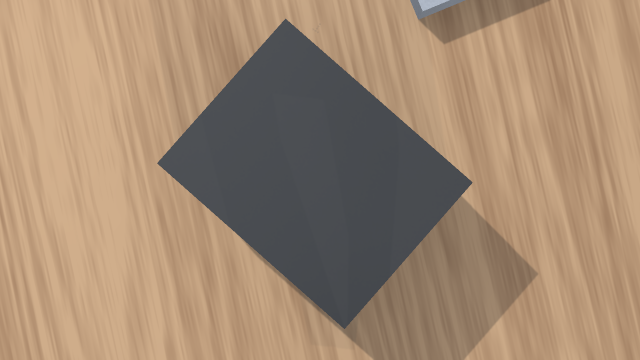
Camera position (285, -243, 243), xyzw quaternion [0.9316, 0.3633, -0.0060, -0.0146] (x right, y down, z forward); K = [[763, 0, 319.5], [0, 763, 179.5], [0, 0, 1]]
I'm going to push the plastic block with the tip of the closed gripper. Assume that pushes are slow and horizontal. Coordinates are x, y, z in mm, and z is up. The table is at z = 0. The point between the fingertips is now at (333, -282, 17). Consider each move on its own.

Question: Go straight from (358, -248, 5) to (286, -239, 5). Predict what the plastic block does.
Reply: It slides along with almost no turn.

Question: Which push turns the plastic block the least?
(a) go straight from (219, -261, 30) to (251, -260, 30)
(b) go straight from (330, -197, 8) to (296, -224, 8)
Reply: (b)

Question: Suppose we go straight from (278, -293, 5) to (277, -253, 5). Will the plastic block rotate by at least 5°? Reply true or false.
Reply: false

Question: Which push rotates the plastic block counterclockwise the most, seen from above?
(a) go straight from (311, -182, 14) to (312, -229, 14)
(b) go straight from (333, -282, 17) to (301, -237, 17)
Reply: (b)
